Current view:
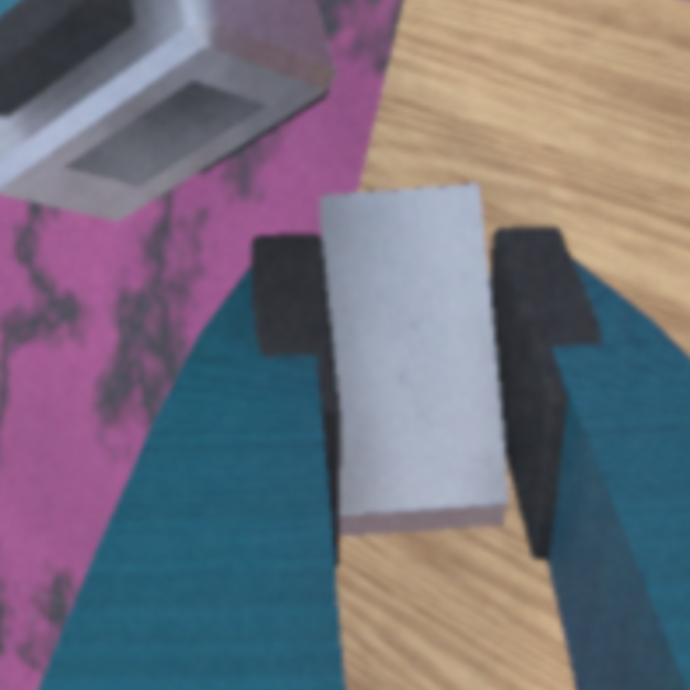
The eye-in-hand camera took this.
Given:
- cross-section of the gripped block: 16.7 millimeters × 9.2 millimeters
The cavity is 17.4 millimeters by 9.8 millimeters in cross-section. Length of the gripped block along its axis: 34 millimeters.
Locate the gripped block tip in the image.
(400, 208)
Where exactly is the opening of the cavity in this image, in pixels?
(164, 136)
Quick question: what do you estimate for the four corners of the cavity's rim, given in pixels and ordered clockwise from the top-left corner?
(63, 167), (192, 79), (267, 105), (139, 186)
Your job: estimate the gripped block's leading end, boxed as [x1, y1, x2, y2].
[319, 182, 478, 231]
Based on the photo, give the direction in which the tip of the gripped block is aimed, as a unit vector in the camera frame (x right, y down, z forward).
[-0.02, -0.88, 0.47]
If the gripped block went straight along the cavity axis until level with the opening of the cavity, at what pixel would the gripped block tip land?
(395, 192)
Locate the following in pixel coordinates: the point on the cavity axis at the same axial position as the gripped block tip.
(167, 154)
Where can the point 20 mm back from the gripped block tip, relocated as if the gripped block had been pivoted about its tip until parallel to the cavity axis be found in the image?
(447, 381)
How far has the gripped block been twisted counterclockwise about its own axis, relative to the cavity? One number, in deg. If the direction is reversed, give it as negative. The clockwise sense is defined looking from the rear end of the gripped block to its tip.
-36
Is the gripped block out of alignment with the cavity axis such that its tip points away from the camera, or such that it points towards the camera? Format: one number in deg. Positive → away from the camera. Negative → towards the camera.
4
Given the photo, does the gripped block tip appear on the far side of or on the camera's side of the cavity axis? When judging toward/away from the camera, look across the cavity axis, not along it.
far side
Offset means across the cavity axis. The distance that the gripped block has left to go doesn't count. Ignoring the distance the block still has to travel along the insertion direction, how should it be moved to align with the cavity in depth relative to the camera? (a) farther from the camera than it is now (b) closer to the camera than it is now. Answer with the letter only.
b
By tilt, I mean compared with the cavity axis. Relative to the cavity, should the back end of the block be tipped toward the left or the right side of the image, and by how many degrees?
Toward the right side, 10 degrees
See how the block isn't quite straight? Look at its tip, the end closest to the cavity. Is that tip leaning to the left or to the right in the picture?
Right
